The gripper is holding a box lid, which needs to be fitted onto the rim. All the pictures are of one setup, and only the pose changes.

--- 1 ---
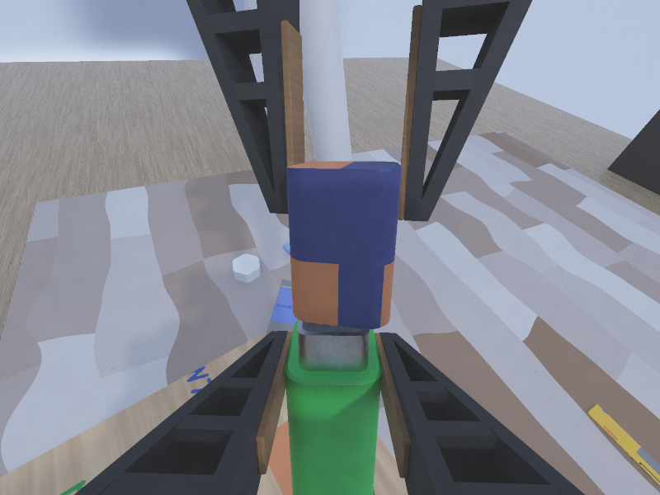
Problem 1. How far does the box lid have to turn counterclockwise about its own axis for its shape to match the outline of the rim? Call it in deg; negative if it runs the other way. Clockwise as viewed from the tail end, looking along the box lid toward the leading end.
9
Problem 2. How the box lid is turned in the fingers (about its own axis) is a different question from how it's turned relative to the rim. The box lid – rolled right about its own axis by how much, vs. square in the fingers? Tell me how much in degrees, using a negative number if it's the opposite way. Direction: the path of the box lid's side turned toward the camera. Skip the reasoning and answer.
4
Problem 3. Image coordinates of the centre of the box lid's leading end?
(345,295)

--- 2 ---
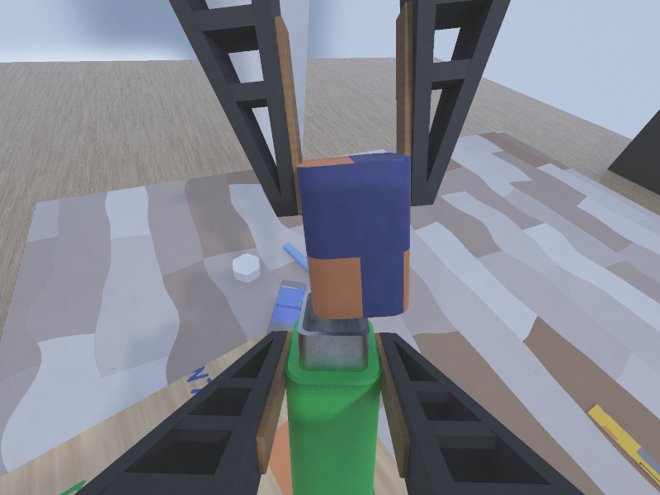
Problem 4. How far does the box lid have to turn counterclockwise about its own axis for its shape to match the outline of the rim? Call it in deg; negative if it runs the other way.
0
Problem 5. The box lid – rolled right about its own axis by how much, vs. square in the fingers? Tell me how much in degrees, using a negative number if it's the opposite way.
0
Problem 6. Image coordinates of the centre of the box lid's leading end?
(357,288)

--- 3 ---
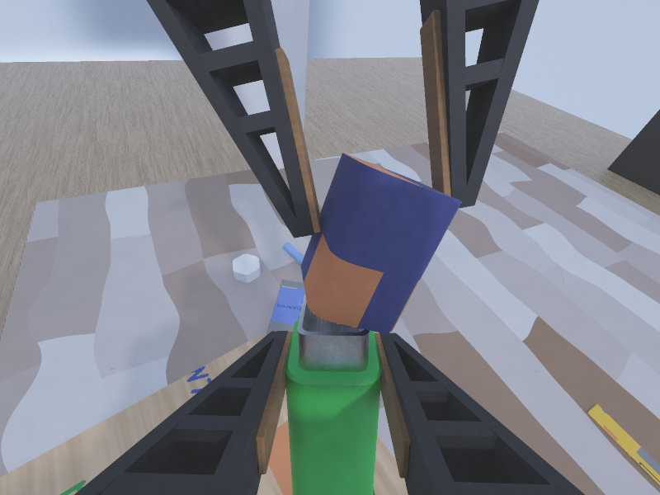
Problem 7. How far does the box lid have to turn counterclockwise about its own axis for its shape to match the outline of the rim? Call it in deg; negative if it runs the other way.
-11
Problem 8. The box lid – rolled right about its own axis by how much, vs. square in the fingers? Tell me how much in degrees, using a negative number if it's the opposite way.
11
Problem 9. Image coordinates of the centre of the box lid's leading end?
(342,293)

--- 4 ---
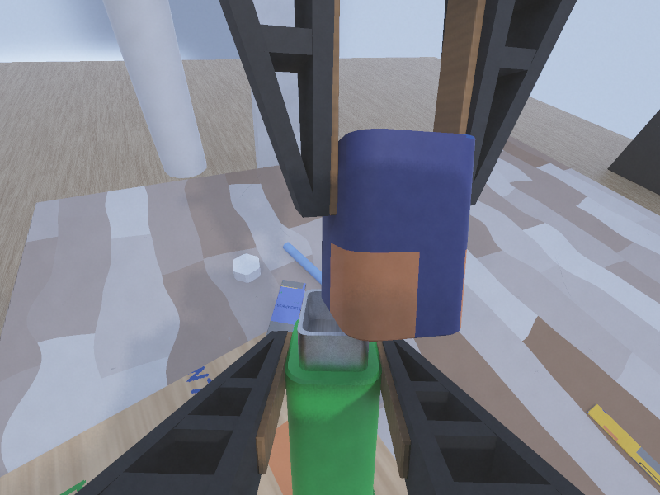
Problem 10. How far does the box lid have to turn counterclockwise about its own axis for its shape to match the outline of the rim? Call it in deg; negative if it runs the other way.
-13
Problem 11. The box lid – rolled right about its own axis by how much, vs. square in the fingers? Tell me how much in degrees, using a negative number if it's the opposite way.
-3
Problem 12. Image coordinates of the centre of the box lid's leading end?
(381,310)

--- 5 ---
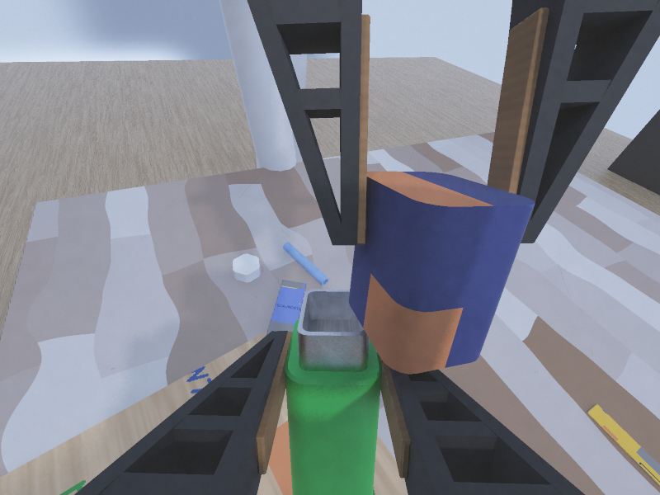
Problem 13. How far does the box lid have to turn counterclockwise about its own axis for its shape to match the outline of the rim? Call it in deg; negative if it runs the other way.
-17
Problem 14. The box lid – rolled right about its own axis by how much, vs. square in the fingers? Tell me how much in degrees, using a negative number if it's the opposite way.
17
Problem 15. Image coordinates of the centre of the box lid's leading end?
(406,323)

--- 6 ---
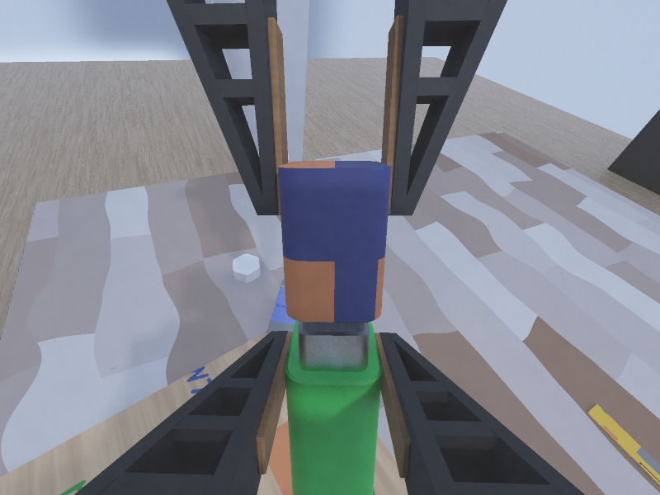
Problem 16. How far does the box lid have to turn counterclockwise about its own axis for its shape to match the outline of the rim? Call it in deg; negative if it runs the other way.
0
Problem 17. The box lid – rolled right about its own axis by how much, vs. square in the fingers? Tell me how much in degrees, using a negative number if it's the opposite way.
0
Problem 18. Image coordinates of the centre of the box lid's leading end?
(333,293)

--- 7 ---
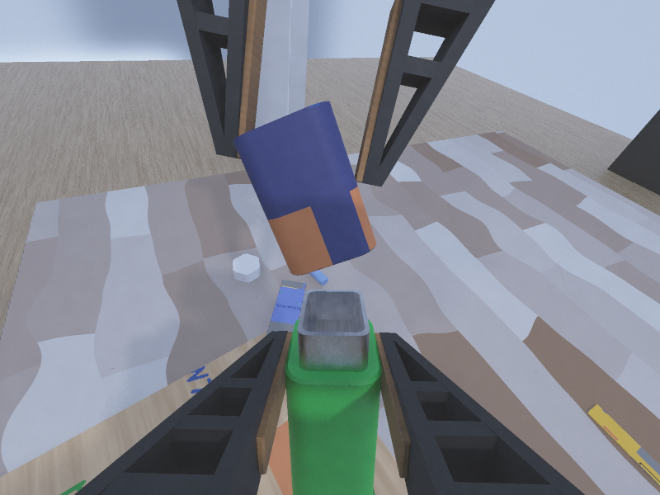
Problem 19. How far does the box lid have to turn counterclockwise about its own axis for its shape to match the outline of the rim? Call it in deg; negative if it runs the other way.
1
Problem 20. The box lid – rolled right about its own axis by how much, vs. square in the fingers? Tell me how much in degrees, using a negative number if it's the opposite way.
0
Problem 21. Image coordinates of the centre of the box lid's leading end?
(333,246)

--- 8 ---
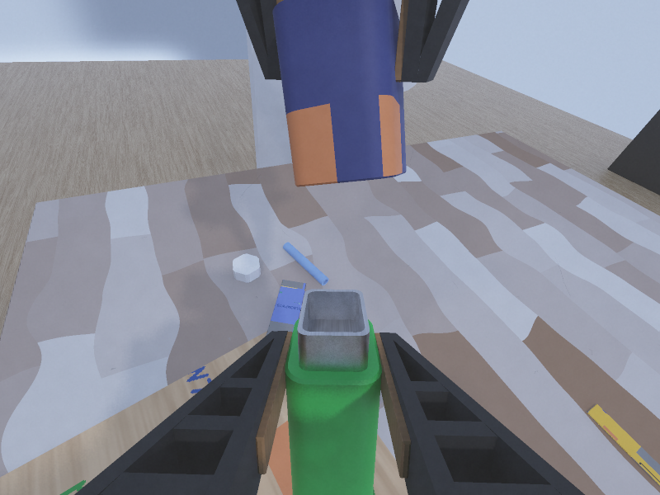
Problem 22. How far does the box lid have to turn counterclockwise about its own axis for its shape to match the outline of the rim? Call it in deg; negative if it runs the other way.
19
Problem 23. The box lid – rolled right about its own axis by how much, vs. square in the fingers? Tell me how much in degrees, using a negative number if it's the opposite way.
5
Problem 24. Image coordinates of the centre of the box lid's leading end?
(355,179)
